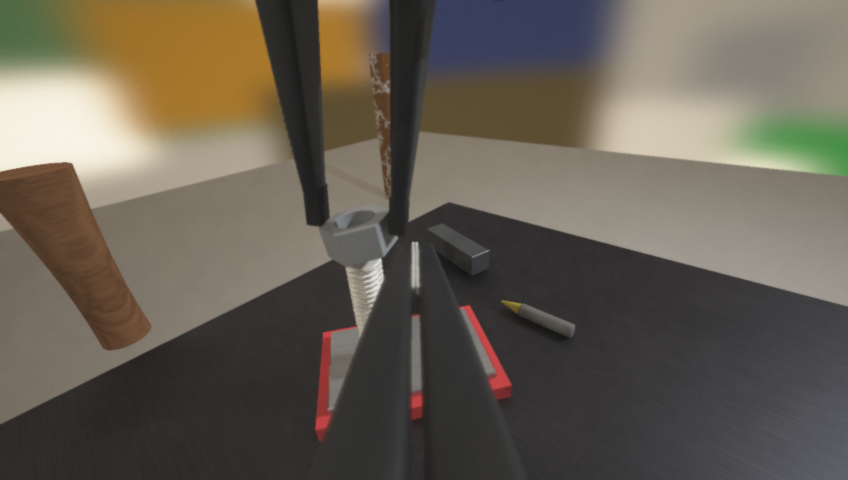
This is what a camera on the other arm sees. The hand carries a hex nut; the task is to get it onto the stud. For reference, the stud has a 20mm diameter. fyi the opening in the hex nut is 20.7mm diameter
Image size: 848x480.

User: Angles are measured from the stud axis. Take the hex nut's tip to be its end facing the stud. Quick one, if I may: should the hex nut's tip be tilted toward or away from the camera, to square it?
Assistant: Away
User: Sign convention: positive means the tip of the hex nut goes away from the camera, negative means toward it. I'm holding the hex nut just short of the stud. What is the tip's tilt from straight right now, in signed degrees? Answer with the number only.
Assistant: -2
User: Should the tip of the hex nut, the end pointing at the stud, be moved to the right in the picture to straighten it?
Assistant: No
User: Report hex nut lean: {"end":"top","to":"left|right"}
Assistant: {"end":"top","to":"left"}
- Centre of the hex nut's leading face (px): (363, 248)
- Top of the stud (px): (362, 259)
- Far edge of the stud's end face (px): (361, 251)
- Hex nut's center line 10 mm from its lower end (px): (358, 231)
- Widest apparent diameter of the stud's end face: 34 px
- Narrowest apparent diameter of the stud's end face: 17 px
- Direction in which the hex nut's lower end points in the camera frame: [0.18, 0.88, 0.45]
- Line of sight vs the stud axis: 60 deg
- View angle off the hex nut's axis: 65 deg
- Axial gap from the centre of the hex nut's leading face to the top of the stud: 7 mm
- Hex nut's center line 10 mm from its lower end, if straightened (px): (361, 231)
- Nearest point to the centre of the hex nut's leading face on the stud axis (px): (361, 248)
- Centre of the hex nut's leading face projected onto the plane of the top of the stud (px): (365, 259)
